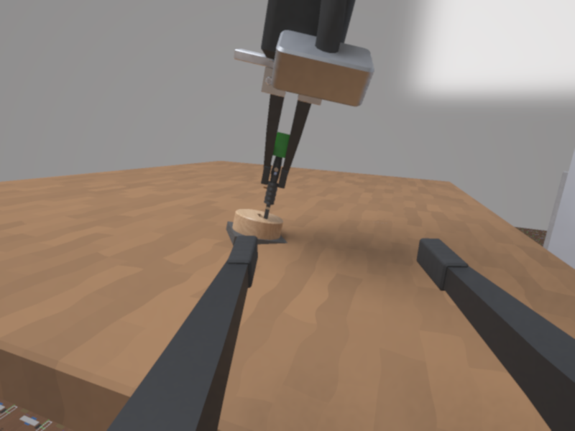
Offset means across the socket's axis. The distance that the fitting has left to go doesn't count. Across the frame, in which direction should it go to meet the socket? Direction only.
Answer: left
